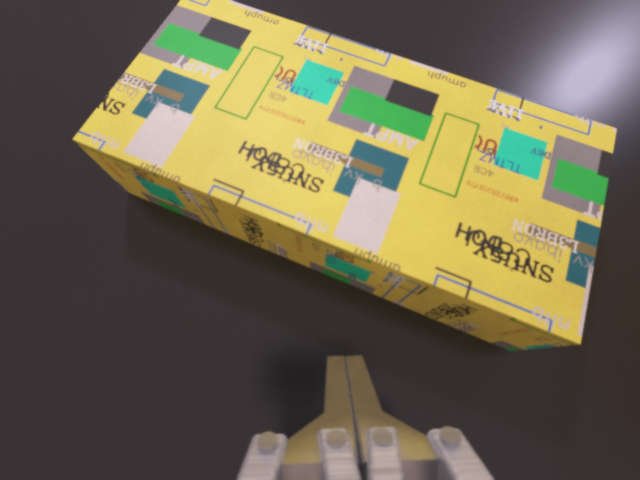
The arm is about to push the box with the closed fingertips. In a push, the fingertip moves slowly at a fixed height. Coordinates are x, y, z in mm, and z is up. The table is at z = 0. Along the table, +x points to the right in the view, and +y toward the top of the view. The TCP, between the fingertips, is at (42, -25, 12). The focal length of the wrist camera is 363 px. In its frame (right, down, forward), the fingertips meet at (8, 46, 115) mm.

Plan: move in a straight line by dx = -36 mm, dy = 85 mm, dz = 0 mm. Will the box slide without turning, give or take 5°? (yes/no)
no

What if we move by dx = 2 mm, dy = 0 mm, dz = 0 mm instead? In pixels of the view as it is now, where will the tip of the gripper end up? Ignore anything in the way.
(351, 383)

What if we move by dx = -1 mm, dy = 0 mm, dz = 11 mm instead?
(342, 384)
